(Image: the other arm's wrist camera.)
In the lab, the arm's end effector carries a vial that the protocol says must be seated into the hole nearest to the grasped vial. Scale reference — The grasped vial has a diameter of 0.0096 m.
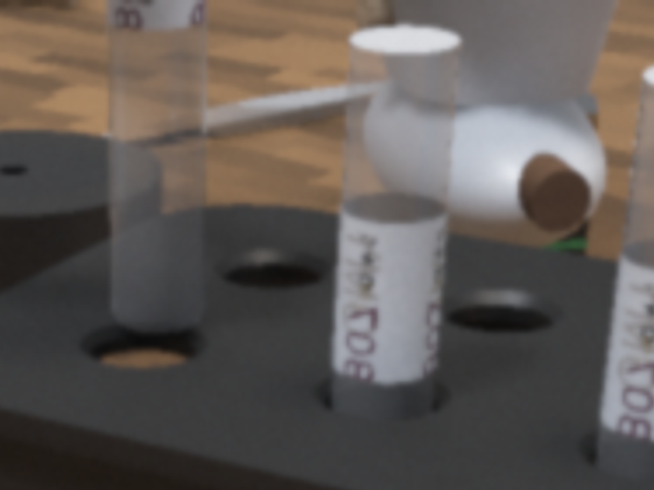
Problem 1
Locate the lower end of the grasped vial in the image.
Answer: x=158, y=318
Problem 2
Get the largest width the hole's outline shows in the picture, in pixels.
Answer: 106 px
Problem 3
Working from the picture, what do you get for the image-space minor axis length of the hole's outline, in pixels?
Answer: 38 px
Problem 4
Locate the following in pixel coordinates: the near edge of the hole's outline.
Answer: x=143, y=362
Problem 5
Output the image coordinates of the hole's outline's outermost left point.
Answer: x=90, y=343
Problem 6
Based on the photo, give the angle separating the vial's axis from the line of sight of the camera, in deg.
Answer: 71 degrees
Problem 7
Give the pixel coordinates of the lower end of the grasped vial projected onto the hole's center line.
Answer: x=143, y=336
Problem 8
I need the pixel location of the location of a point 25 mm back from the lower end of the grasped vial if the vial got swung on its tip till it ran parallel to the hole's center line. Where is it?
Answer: x=160, y=71
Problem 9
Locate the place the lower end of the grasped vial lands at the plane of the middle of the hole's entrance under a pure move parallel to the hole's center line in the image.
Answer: x=158, y=324
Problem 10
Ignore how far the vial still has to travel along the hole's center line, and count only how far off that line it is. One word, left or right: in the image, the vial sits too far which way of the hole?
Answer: right
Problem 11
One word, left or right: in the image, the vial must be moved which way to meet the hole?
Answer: left
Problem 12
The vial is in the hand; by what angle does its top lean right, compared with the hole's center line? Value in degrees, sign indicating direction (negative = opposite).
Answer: -1
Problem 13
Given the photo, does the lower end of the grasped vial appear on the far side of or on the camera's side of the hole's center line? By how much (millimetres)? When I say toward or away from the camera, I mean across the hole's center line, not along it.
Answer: Far side, 5 mm
